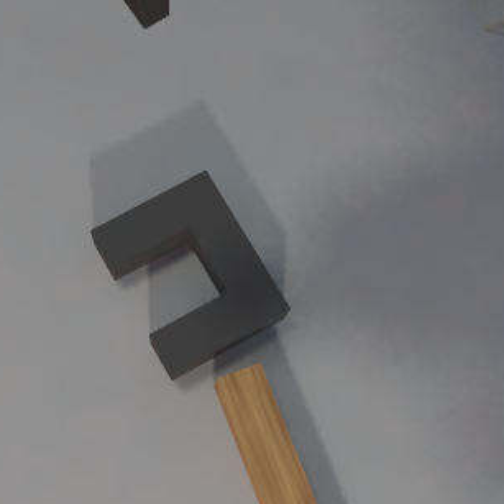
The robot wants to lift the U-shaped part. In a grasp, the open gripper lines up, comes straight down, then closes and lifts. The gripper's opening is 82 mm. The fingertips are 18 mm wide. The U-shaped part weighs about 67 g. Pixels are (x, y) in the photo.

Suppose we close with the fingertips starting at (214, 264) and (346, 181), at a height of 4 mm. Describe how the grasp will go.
A finger hits the U-shaped part on the way in.
